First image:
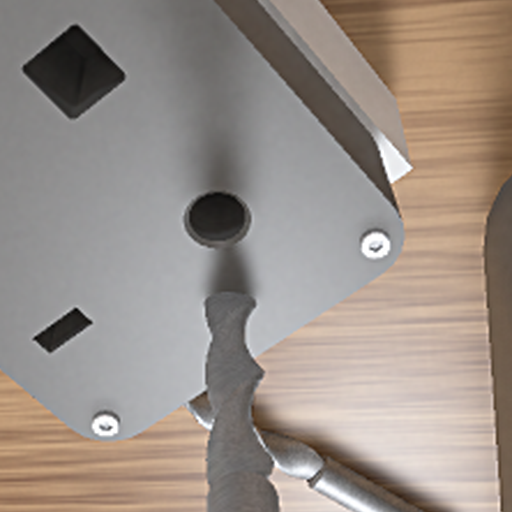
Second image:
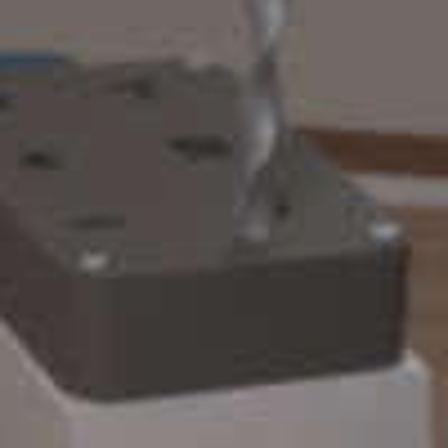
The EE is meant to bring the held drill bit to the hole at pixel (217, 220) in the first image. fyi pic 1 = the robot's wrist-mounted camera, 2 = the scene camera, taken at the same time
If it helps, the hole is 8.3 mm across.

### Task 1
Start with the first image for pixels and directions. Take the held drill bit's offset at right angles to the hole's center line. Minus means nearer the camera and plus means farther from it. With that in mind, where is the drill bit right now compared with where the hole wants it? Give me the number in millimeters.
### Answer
+14.4 mm

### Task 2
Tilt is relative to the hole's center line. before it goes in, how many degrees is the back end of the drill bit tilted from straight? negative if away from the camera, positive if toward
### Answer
+9°

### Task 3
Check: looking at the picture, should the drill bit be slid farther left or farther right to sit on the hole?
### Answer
Farther left

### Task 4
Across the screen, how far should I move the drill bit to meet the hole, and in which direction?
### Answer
1.4 mm to the left

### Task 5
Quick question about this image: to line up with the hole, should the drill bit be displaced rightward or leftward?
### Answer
It should be displaced leftward.
